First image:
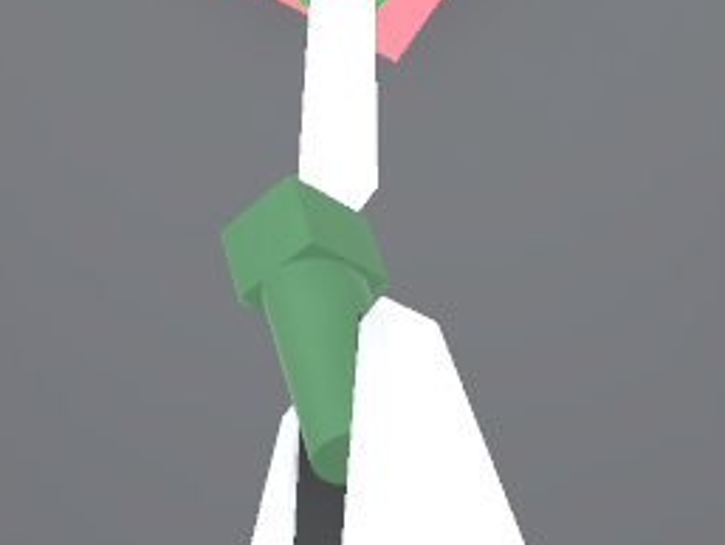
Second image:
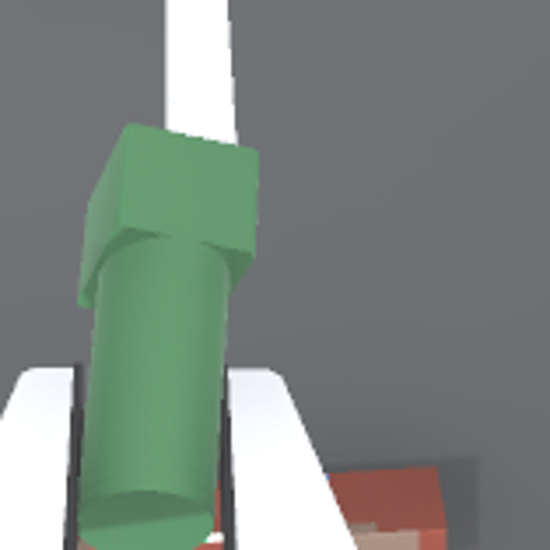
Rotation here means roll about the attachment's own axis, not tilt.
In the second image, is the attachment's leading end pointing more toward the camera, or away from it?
Away

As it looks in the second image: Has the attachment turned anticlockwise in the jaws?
No

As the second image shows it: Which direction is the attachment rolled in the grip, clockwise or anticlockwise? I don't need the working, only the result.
Clockwise

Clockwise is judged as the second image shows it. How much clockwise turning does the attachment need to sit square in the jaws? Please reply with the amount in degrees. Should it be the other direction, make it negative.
-16

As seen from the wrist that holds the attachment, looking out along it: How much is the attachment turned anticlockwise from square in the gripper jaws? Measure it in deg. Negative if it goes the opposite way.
-16
